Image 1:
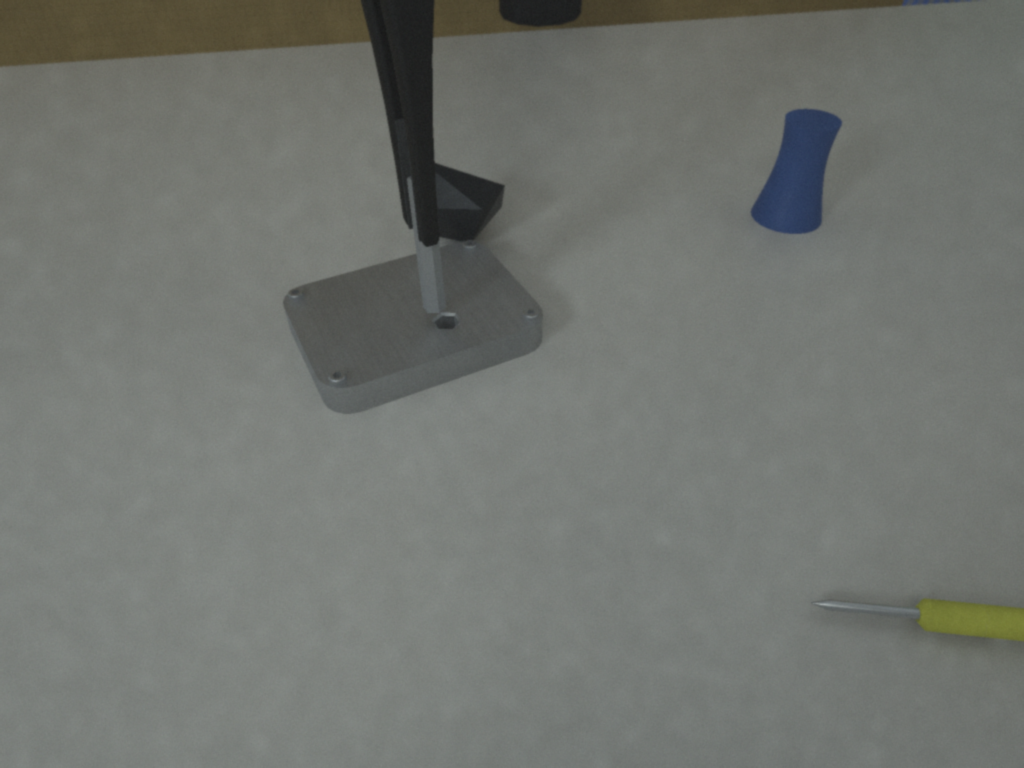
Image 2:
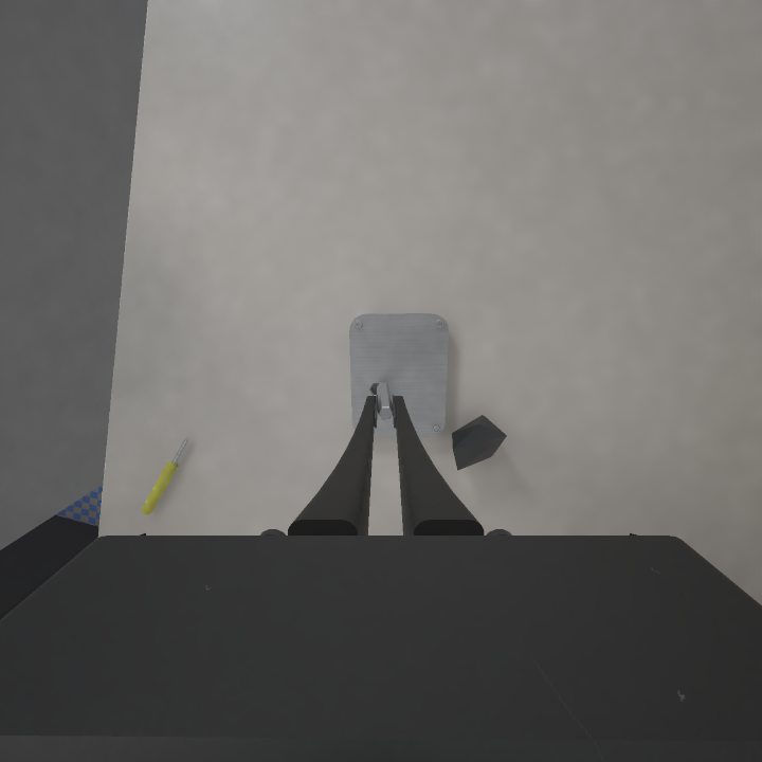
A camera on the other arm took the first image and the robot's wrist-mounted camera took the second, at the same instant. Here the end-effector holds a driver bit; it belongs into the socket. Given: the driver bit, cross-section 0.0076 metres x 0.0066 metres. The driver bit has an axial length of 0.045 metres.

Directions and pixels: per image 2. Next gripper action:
Tilt the driver bit's back end 4 degrees to the left, pivoting on its tip. Shift the driver bit 3 mm to the left and 3 mm further from the camera. Then guide it straight in.
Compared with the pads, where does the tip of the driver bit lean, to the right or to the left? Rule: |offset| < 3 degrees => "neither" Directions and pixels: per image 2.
neither
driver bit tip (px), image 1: (434, 308)
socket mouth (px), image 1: (446, 320)
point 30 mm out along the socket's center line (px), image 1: (439, 242)
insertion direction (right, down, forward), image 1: [0.01, 0.73, 0.68]
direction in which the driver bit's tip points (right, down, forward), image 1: [0.03, 0.77, 0.64]
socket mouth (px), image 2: (377, 389)
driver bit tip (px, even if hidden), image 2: (382, 387)
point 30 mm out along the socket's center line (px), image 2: (374, 404)
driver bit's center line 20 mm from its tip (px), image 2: (383, 397)
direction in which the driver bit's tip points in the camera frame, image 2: [-0.02, -0.26, 0.97]
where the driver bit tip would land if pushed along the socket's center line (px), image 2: (383, 385)
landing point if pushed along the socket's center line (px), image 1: (435, 316)
